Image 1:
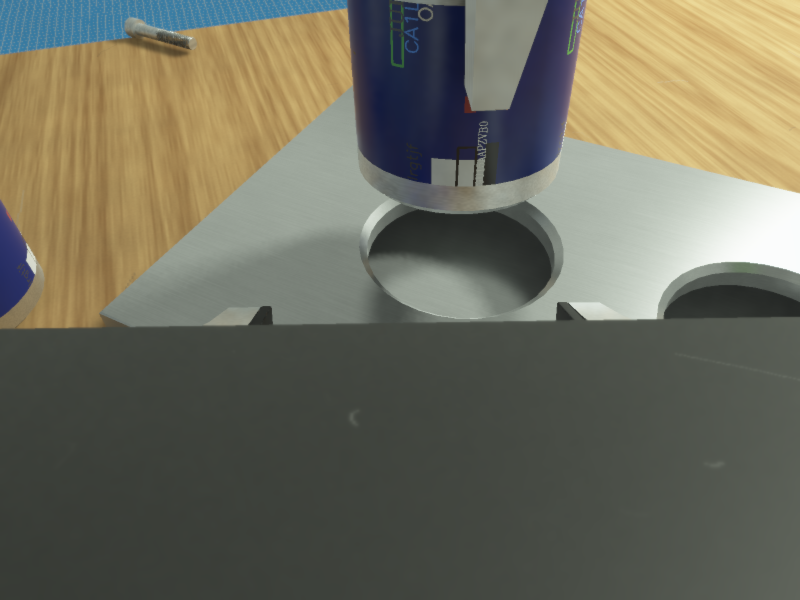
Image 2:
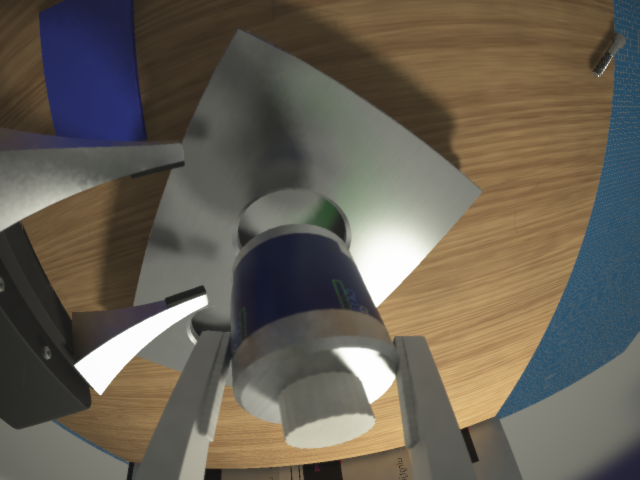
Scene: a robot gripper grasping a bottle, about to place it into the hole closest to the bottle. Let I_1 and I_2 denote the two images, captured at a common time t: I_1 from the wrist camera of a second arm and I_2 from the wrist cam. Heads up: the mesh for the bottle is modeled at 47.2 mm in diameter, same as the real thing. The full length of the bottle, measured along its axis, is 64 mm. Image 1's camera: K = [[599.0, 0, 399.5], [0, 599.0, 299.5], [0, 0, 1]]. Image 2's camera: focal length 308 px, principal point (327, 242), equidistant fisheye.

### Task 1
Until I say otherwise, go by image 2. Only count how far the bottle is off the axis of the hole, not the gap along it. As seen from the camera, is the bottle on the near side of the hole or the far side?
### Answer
near
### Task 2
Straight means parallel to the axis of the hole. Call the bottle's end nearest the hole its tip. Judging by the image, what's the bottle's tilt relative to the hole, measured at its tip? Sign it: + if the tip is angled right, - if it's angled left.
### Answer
-7°
